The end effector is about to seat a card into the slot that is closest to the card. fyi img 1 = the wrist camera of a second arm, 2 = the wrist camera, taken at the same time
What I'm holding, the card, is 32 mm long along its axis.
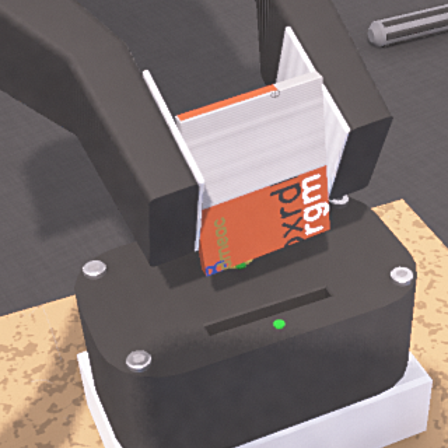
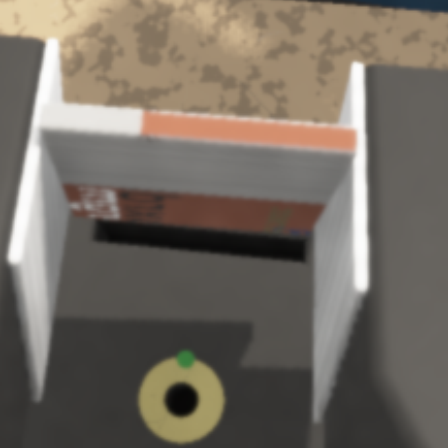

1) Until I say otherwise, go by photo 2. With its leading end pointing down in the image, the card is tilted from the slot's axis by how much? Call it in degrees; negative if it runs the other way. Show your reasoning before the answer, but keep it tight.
Leading end at (192, 216)
30 mm back along its center line: (198, 134)
If it were straight, that would be at (171, 138)
The difference has a component of 3.4 px up in the image
At about 12.71 px/mm, that's 3.4 / 12.71 = 0.3 mm
Its tail end leans asin(0.3 / 30) = 1° that way, so its leading end points down in the image
Final answer: 1
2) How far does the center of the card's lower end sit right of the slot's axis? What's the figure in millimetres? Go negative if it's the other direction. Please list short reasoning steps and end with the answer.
Leading end at (192, 216), slot at (199, 240)
Gap along the axis ≈ 14.4 mm
Pushed straight in, it lands at (199, 241)
Its miss has a component of 0.1 px left
Scale that way ≈ 8.71 px/mm
Offset = 0.1 / 8.71 = 0.0 mm
Final answer: 0.0
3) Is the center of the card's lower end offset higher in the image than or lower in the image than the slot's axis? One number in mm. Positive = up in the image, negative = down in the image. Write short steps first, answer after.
Leading end at (192, 216), slot at (199, 240)
Gap along the axis ≈ 14.4 mm
Pushed straight in, it lands at (199, 241)
Its miss has a component of 0.9 px down in the image
Scale that way ≈ 8.58 px/mm
Offset = 0.9 / 8.58 = 0.1 mm
Final answer: -0.1
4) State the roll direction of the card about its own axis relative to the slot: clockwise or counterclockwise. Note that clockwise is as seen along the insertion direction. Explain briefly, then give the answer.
Across its leading end, its midline runs from (75, 206) to (309, 225)
Matched to the slot, that would run from (75, 203) to (309, 229)
So it's rolled about 2° counterclockwise
Final answer: counterclockwise
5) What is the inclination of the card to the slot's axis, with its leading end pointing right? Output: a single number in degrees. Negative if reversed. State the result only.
-4
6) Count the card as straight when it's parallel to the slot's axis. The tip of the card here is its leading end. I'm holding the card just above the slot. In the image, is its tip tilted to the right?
No
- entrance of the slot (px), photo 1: (269, 309)
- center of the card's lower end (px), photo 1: (267, 249)
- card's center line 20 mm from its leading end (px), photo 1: (257, 158)
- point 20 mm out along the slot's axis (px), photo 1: (266, 224)
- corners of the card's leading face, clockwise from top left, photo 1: (202, 270), (324, 223), (329, 230), (206, 277)
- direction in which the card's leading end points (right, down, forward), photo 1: [0.04, 0.72, 0.69]
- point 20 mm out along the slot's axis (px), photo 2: (189, 203)
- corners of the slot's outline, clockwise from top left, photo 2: (94, 218), (307, 239), (305, 262), (92, 241)
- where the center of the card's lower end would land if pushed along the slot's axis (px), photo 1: (268, 309)
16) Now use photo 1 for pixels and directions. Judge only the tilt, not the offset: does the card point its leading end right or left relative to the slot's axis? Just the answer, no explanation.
right
